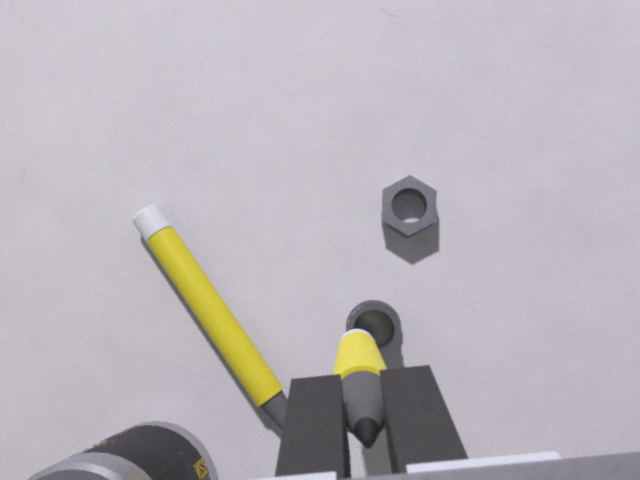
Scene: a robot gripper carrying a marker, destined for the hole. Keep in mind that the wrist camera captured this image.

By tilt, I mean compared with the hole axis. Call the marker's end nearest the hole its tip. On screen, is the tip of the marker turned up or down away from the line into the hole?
up
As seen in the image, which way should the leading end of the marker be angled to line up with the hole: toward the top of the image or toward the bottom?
bottom
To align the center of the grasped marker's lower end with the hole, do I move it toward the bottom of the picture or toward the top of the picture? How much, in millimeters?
up, 7 mm
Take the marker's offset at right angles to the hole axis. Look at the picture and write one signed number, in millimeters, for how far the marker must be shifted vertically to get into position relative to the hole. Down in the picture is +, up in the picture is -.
-7 mm
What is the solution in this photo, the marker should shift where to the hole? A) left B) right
B
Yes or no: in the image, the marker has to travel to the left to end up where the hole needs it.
No
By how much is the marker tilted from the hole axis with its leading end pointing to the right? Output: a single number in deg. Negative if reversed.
-2.0
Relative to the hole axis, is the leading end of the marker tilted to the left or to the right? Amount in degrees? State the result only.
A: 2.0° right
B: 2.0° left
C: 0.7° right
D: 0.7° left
B
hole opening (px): (373,330)
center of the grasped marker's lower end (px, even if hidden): (357,347)
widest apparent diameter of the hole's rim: 42 px
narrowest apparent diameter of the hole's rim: 41 px
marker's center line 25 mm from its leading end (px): (357,354)
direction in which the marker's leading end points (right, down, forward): [0.06, 0.09, 0.99]
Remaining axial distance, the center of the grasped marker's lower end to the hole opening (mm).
Can't tell exactly when looking along the axis: probably 0 to 10 mm. A side view would settle it.
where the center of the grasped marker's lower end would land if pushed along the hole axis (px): (357,346)
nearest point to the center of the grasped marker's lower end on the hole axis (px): (373,331)
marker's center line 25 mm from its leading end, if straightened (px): (355,352)
